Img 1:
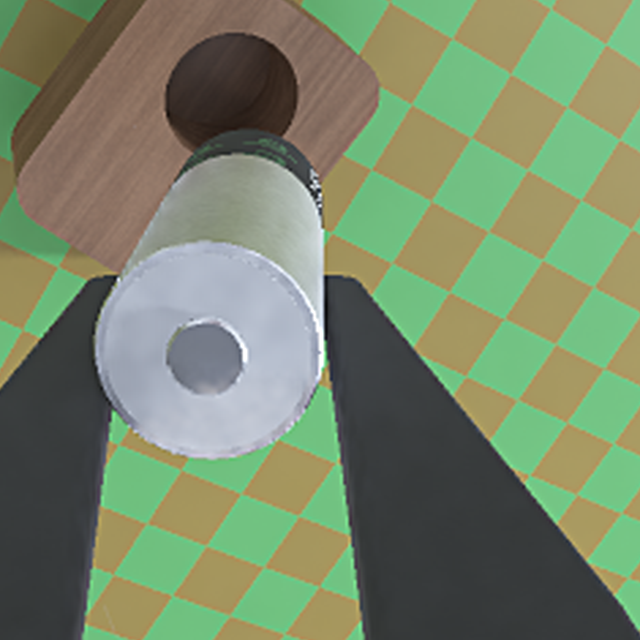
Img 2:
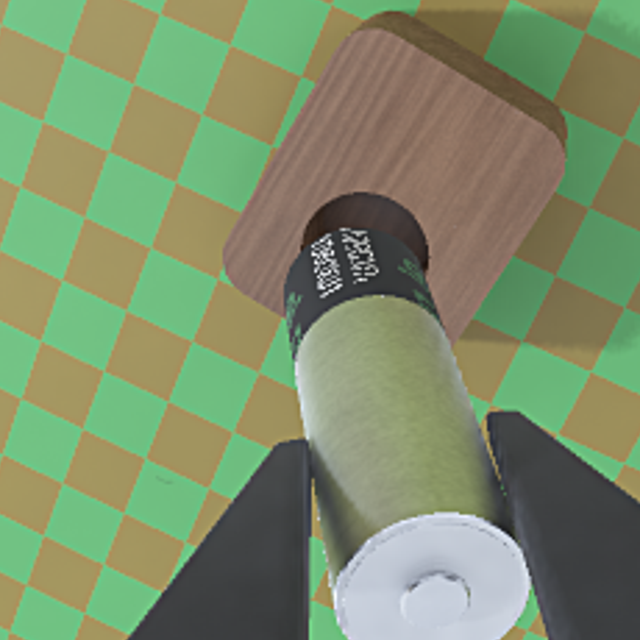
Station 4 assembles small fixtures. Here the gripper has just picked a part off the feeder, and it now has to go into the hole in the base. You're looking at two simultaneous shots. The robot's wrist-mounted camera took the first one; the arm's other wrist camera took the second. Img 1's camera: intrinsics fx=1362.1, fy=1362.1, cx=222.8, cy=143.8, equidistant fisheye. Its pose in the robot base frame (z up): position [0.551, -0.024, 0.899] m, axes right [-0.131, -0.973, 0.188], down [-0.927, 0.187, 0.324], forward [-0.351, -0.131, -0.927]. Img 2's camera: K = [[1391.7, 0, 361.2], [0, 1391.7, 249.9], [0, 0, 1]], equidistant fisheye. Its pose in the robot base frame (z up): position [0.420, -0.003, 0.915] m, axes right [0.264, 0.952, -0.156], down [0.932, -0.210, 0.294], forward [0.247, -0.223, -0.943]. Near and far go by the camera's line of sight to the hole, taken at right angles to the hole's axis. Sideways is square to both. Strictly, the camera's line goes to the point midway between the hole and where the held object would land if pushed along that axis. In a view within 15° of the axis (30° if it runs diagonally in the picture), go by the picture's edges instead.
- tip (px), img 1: (247, 202)
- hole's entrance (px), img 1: (232, 98)
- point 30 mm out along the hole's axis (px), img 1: (272, 160)
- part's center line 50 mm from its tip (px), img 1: (222, 296)
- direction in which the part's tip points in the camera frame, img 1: [0.07, -0.16, 0.99]
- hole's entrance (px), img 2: (364, 255)
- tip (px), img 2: (354, 291)
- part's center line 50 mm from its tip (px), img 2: (405, 487)
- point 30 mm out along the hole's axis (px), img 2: (334, 314)
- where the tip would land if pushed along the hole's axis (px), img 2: (386, 227)
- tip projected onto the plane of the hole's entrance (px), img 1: (205, 127)
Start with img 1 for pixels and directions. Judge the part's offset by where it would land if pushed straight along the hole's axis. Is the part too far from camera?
Yes
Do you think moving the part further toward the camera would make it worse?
No
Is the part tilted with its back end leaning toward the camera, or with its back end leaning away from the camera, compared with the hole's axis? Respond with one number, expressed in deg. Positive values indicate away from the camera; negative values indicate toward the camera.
-16
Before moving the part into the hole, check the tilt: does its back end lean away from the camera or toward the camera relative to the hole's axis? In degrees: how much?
toward, 16 degrees
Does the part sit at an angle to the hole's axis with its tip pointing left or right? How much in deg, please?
right, 8 degrees
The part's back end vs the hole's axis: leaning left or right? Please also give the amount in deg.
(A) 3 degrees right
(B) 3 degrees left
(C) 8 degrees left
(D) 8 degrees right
C
